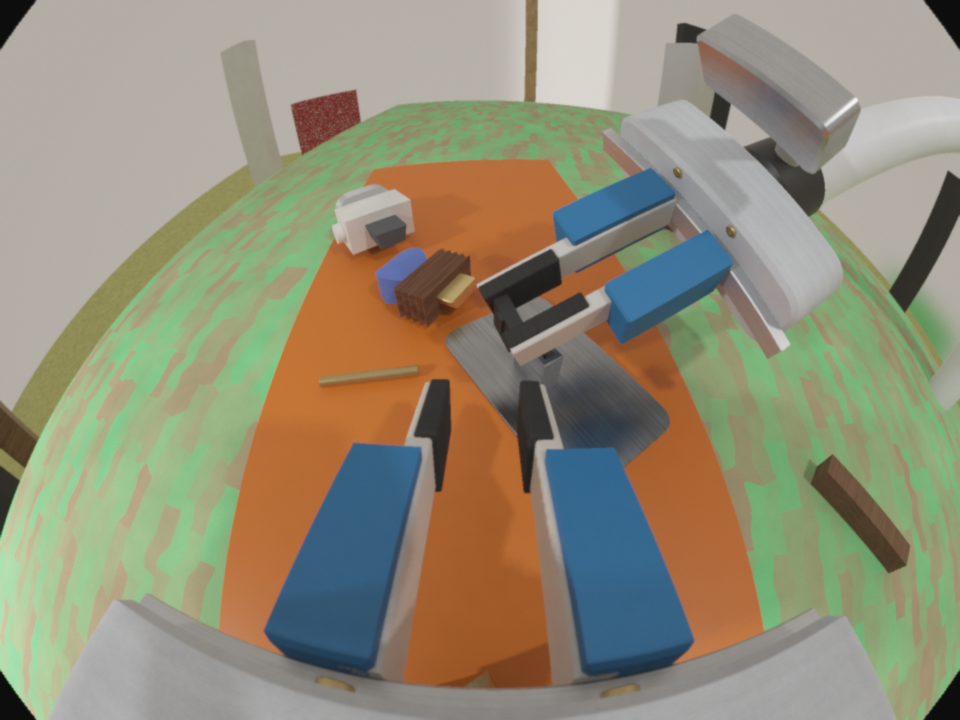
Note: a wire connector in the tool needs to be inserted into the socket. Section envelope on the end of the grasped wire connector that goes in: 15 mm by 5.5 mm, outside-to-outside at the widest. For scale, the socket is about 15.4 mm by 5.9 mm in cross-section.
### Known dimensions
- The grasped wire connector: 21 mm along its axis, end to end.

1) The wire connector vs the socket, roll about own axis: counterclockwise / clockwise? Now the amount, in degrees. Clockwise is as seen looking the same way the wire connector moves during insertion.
clockwise, 9 degrees
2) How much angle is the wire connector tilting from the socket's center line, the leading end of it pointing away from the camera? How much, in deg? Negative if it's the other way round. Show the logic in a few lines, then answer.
Leading end at [506, 335]
20 mm back along its center line: [509, 313]
If it were straight, that would be at [508, 299]
The difference has a component of 11.1 px closer to the camera
At about 1.69 px/mm, that's 11.1 / 1.69 = 6.6 mm
Its top leans asin(6.6 / 20) = 19° that way, so its leading end points farther from the camera
So: 19
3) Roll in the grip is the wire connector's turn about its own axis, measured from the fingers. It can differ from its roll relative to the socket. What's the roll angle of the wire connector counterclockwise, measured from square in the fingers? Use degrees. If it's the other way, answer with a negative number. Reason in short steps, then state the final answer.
Across its leading end, its midline runs from [500, 338] to [512, 333]
Square in the fingers, that would run from [500, 338] to [512, 333]
So it's rolled about 0°
So: 0
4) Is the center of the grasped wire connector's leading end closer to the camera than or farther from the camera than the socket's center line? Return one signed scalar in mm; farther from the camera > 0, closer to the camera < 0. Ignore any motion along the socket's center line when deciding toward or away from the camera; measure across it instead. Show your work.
Leading end at [506, 335], socket at [539, 346]
Gap along the axis ≈ 8.5 mm
Pushed straight in, it lands at [505, 349]
Its miss has a component of 6.6 px closer to the camera
Scale that way ≈ 1.62 px/mm
Offset = 6.6 / 1.62 = 4.1 mm
So: -4.1
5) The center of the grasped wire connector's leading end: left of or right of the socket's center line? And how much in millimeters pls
left, 14.9 mm
